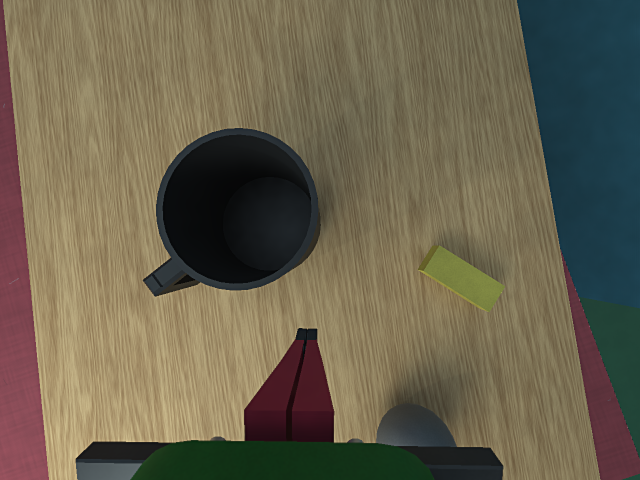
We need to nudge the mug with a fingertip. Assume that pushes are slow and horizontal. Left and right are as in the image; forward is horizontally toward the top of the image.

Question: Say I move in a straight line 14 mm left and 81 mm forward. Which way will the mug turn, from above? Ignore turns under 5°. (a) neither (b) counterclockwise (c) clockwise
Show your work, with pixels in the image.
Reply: The push goes from (307, 345) to (282, 200).
In the image, it goes mostly up.
The center of mass is at (253, 224). Projected to the push's height, it's at (237, 218).
The push's line passes right of the center of mass.
Pushing up, right of the center of mass, turns it counterclockwise.
Answer: b

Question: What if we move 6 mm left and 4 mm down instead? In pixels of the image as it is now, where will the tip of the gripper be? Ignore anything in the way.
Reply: (296, 342)

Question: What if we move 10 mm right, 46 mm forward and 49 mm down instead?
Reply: (325, 259)

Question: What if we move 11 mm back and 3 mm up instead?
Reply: (307, 367)

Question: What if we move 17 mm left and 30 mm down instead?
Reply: (285, 328)

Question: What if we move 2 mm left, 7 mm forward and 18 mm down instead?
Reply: (306, 323)

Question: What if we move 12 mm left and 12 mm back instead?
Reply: (286, 366)

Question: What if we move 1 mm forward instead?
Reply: (307, 343)

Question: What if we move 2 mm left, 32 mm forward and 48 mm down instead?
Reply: (309, 277)
